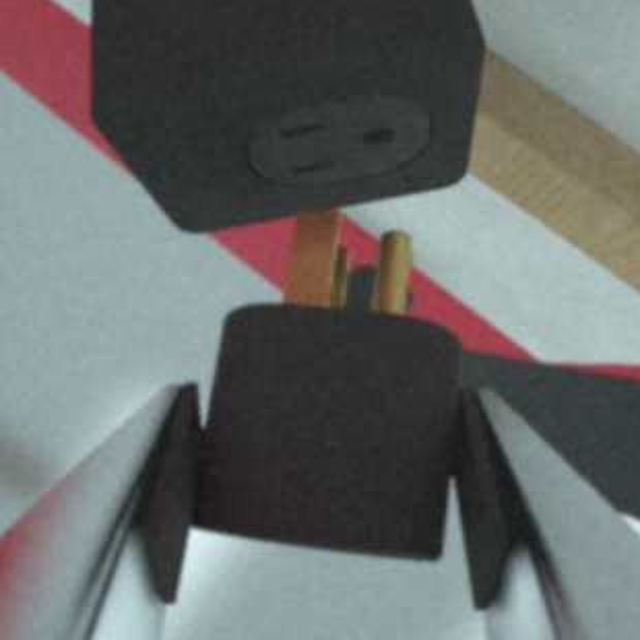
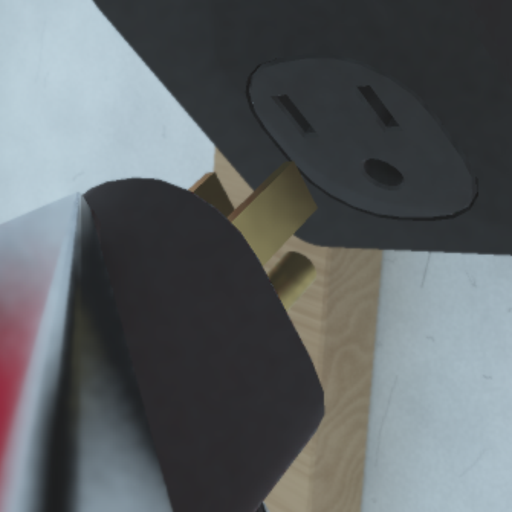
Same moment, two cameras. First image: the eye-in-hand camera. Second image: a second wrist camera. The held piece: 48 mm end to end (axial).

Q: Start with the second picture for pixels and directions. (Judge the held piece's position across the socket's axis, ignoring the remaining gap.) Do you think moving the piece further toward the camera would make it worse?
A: No
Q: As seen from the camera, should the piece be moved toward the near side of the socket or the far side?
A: near
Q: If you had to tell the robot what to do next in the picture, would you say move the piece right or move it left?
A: I'd say move it right.
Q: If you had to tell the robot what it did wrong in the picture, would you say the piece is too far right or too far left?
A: I'd say it's too far left.
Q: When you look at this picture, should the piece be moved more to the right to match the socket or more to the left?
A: right
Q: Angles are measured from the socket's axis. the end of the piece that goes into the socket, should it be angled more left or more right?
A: left
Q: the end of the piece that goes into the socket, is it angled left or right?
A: right
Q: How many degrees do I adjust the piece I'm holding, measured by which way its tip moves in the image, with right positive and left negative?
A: -10°
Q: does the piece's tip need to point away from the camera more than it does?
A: no
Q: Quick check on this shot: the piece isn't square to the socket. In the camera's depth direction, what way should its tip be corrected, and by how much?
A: Toward the camera, 14°
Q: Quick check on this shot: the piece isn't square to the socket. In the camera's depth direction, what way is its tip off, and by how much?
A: Away from the camera, 14°
